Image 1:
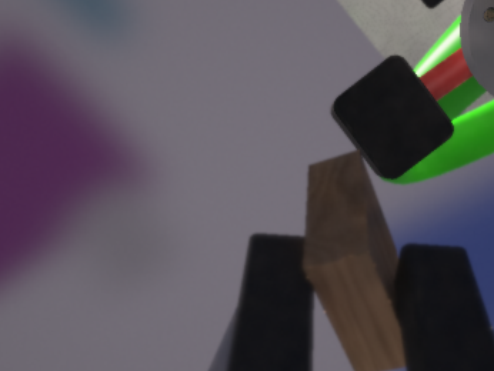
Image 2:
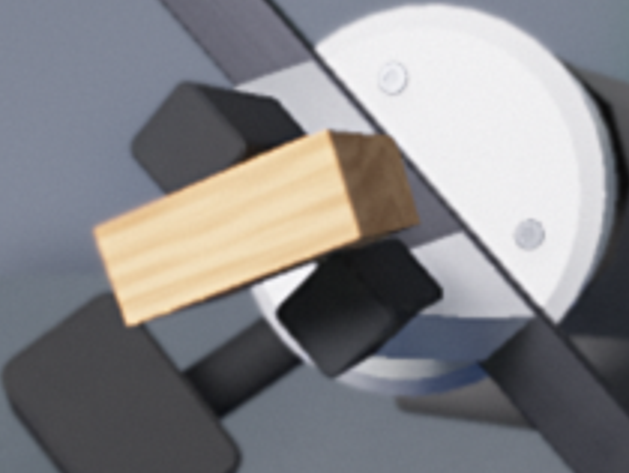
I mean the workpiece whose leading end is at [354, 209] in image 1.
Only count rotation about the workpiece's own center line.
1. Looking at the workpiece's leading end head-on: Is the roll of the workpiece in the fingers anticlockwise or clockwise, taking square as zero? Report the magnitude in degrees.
Clockwise, 24.4°
